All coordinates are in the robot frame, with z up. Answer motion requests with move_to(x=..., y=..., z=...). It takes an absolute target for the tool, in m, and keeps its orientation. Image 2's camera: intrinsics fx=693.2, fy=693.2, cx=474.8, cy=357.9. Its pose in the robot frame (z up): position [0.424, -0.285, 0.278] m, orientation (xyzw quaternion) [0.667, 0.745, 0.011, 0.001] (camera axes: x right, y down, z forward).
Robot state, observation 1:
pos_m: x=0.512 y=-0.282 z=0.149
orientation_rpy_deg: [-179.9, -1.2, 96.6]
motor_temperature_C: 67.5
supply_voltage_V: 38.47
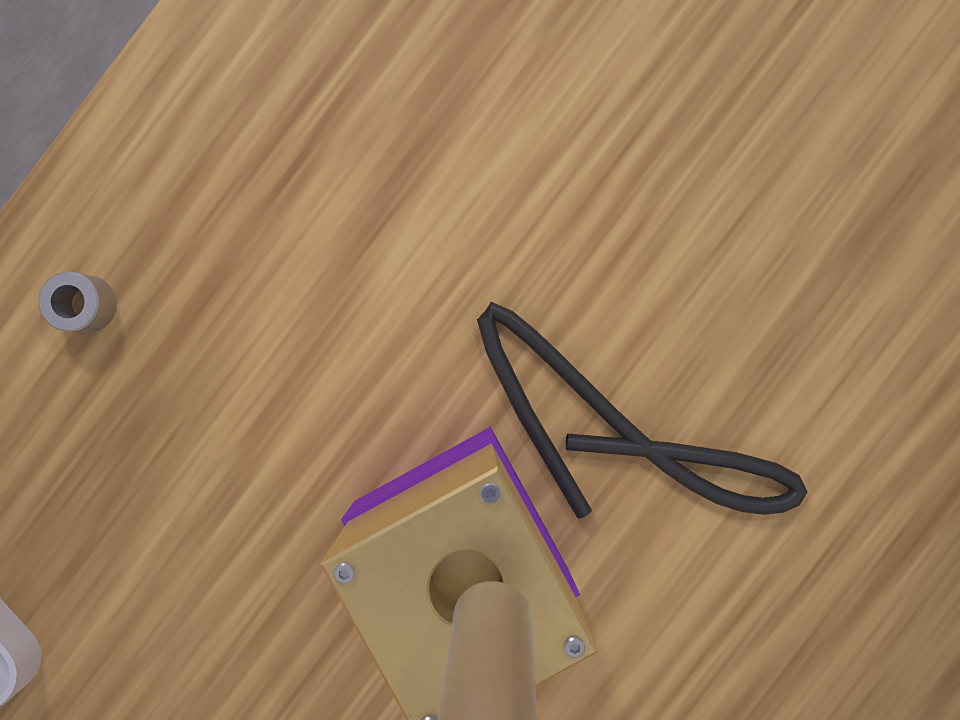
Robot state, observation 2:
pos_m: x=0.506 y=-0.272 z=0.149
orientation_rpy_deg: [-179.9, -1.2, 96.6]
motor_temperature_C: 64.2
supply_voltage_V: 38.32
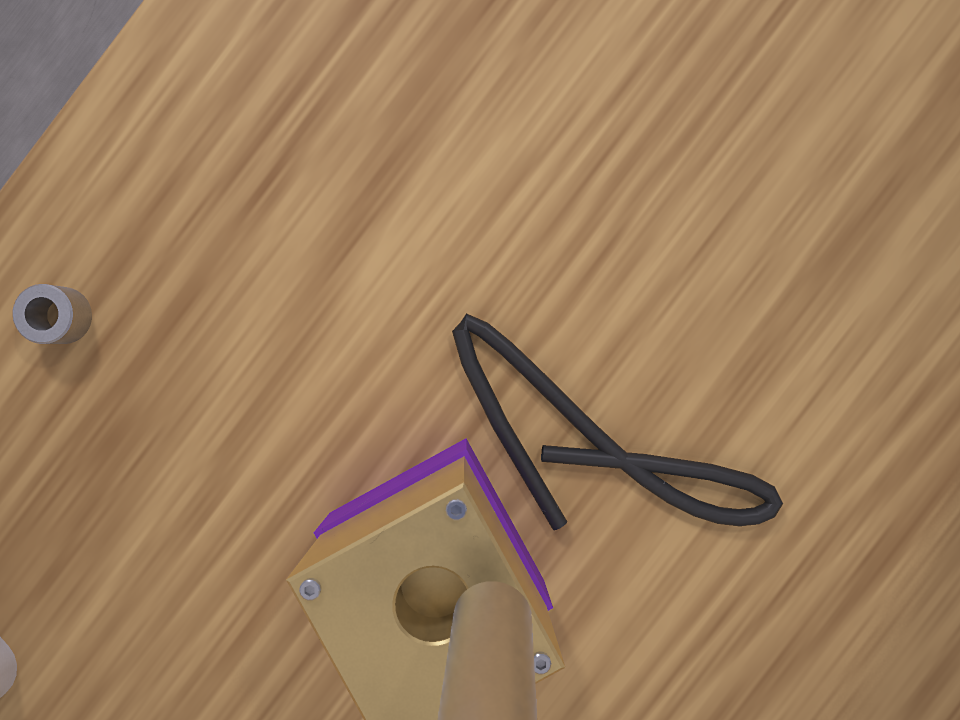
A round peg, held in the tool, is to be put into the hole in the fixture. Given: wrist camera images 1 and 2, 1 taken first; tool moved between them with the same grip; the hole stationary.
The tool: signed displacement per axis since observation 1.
x=-0.006 y=0.010 z=0.000
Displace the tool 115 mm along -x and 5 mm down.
move_to(x=0.391, y=-0.272, z=0.144)
